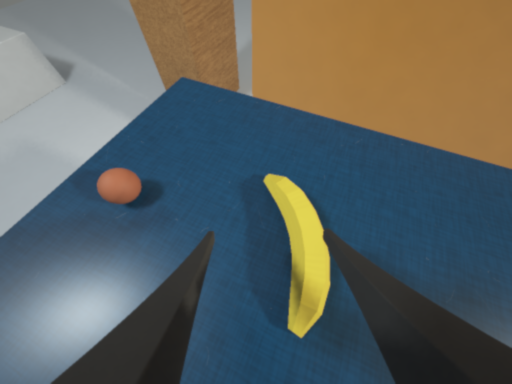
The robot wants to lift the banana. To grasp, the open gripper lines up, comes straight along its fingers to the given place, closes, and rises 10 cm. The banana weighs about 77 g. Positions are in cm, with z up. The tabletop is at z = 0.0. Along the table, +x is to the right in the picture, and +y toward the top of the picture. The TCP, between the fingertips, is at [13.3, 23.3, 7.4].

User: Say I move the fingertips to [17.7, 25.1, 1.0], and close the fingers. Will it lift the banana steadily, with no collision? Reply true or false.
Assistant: true
